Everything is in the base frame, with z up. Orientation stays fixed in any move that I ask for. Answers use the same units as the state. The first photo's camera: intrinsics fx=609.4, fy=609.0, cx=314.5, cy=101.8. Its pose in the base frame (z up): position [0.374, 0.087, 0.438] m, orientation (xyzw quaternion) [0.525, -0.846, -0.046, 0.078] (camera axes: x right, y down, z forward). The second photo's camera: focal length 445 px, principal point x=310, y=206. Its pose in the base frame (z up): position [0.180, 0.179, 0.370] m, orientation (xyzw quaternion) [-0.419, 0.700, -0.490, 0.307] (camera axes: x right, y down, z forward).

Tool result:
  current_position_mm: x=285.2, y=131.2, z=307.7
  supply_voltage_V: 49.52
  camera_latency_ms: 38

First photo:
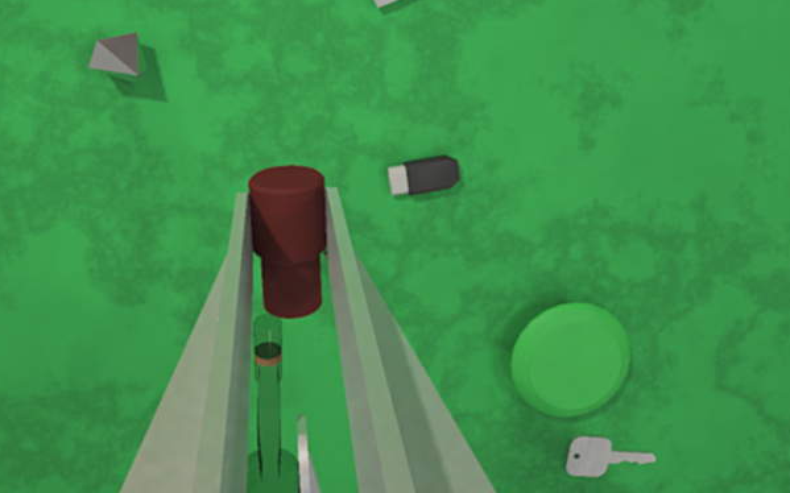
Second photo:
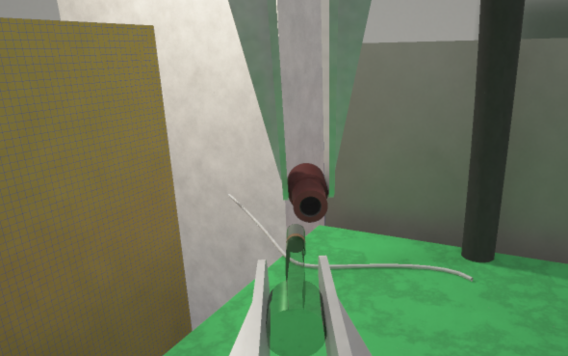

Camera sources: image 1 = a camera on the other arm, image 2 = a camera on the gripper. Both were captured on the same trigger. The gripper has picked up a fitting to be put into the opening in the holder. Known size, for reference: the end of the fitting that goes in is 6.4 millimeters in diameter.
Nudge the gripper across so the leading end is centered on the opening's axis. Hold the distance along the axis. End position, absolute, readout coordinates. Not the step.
x=282.5, y=126.0, z=313.5
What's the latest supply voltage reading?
49.52 V
